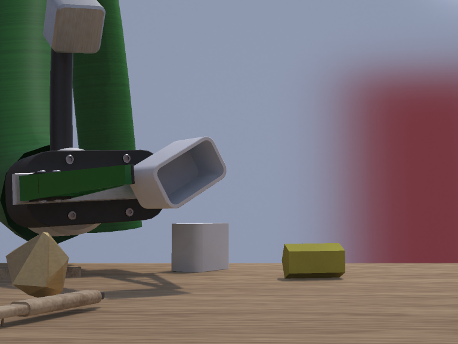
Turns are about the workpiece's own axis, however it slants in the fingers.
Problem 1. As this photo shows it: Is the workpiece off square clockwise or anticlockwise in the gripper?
anticlockwise
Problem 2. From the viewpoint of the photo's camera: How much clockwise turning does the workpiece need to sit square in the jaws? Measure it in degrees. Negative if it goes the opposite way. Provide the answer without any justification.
27.5
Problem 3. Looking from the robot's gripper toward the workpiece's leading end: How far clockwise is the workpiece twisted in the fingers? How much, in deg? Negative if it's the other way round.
27.5
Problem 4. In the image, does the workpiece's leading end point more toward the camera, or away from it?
toward
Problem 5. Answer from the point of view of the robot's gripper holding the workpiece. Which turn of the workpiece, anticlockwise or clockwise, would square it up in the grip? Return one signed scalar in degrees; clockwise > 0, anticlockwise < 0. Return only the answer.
-27.5
